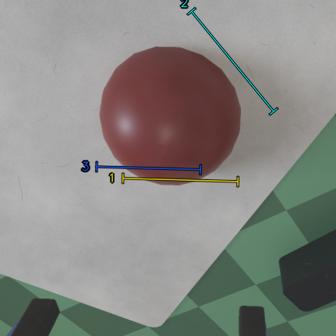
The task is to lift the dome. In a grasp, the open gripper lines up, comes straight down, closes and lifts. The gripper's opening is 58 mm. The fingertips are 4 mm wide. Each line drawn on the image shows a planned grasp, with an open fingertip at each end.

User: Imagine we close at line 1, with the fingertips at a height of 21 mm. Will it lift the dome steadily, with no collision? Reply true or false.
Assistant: false
